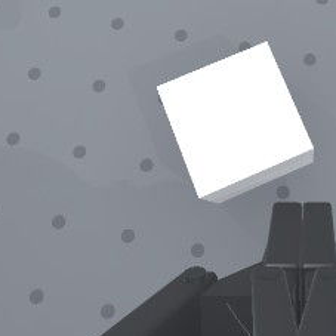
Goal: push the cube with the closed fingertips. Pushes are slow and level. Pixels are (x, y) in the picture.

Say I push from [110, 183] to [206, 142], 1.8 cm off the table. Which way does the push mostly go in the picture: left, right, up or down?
right

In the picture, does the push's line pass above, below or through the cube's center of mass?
Through it

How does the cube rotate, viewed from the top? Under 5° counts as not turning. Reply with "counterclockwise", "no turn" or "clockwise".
no turn
